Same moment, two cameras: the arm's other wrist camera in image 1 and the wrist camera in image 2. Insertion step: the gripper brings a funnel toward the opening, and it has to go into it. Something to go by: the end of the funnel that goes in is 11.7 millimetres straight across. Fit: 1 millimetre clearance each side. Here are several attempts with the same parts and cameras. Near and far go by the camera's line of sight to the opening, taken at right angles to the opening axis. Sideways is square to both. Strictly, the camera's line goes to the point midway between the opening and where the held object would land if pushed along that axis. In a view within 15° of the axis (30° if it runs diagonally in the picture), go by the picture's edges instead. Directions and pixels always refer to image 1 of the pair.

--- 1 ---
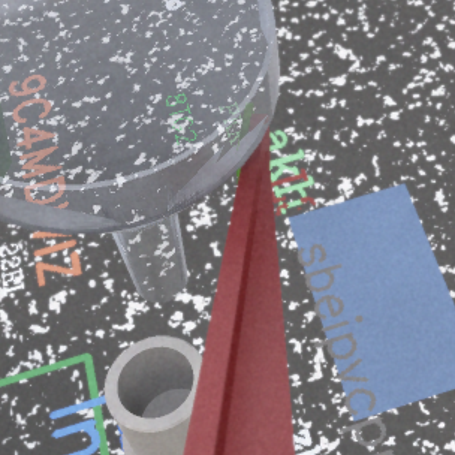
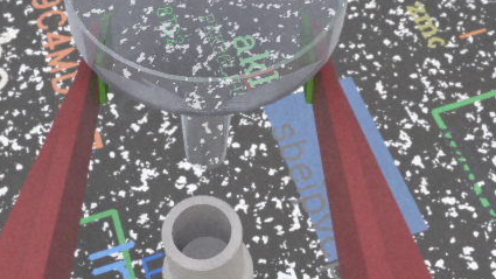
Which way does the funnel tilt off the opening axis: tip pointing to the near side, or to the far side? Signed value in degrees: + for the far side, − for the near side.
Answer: 2
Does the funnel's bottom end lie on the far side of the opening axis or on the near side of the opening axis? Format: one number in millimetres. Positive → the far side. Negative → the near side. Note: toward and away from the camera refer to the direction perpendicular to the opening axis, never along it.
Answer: 13
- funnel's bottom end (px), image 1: (161, 279)
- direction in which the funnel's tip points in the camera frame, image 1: [0.00, 0.59, 0.81]

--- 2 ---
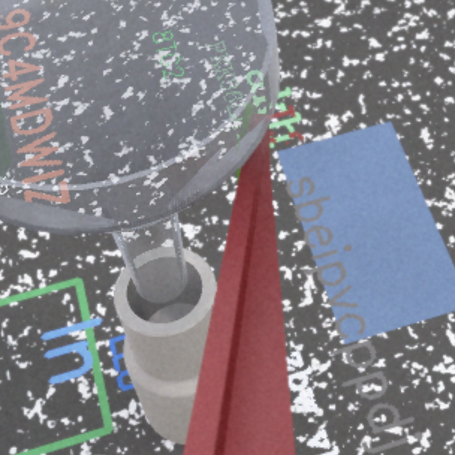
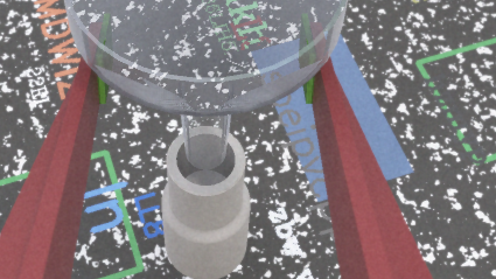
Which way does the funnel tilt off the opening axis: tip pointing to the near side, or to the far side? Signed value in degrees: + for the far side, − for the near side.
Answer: 0
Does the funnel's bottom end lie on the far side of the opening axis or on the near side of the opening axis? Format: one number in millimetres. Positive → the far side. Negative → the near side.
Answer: 0
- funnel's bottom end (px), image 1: (161, 279)
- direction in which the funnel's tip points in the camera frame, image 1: [0.00, 0.59, 0.81]

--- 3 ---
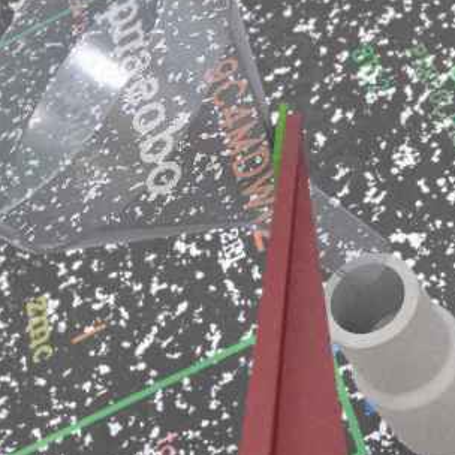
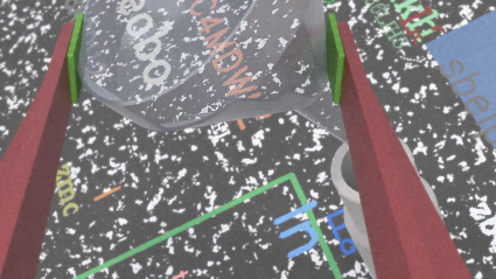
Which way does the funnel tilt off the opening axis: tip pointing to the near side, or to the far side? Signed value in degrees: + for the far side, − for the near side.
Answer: -12
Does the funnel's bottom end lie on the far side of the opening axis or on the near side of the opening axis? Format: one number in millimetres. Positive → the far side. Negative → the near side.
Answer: 2
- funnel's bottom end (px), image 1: (368, 261)
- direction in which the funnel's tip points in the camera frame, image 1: [0.66, 0.48, 0.58]

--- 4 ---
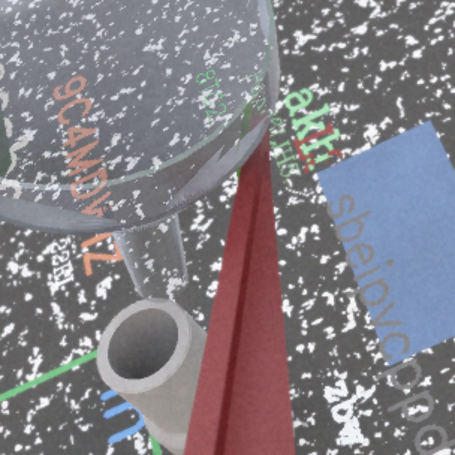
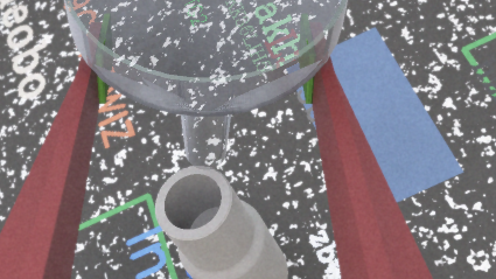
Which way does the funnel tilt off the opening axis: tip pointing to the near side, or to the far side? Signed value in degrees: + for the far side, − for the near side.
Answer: 12
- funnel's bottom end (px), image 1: (161, 279)
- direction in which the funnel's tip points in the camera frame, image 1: [0.00, 0.59, 0.81]

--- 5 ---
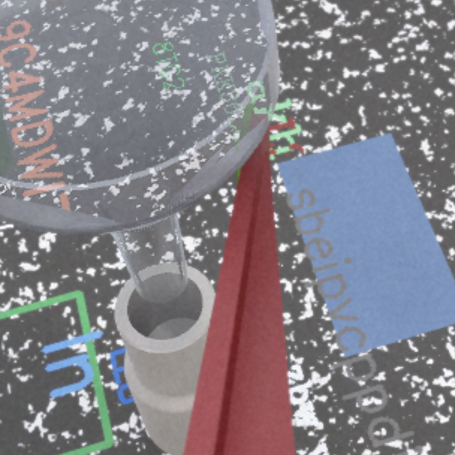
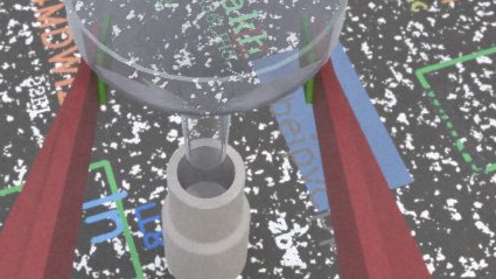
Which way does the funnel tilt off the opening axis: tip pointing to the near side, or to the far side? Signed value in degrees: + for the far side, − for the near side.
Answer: 0
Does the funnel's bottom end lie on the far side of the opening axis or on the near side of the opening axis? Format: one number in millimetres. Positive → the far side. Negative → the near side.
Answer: 2
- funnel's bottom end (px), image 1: (161, 279)
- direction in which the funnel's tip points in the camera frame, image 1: [0.00, 0.59, 0.81]

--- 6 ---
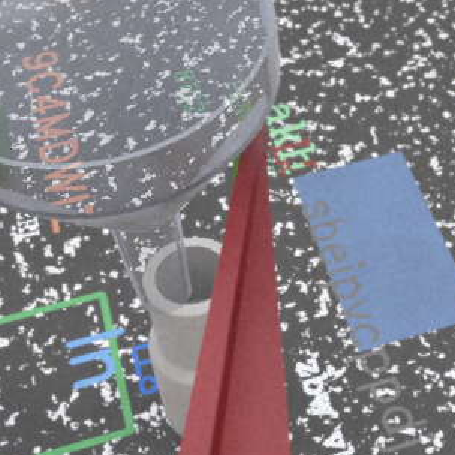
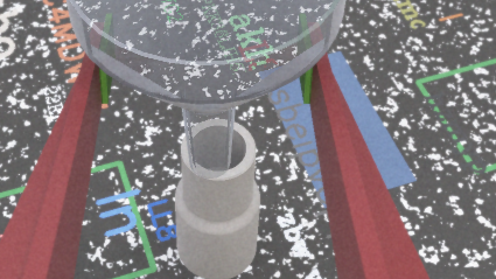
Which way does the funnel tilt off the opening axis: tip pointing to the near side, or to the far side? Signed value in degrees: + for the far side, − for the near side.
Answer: 2
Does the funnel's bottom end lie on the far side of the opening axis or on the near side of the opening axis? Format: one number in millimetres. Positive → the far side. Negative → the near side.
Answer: -10
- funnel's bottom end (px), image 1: (164, 291)
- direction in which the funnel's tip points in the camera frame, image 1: [0.02, 0.64, 0.76]
